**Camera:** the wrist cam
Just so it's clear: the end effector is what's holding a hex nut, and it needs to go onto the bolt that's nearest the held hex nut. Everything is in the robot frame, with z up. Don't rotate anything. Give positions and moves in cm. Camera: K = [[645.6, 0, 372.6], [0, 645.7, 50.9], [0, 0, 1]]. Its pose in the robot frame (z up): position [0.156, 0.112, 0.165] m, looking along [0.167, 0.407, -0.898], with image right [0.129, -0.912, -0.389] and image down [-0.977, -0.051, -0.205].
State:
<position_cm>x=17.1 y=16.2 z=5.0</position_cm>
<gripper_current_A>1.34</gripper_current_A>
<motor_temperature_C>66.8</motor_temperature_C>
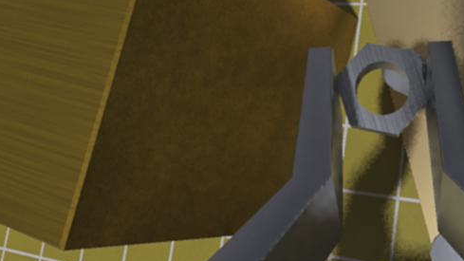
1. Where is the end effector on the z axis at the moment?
5.0
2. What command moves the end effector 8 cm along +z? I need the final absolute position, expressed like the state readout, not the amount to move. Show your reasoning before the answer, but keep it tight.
Now at x=17.1 y=16.2 z=5.0
Move by x=0.0 y=0.0 z=8.0
x: 17.1 + 0.0 = 17.1
y: 16.2 + 0.0 = 16.2
z: 5.0 + 8.0 = 13.0
So: x=17.1 y=16.2 z=13.0
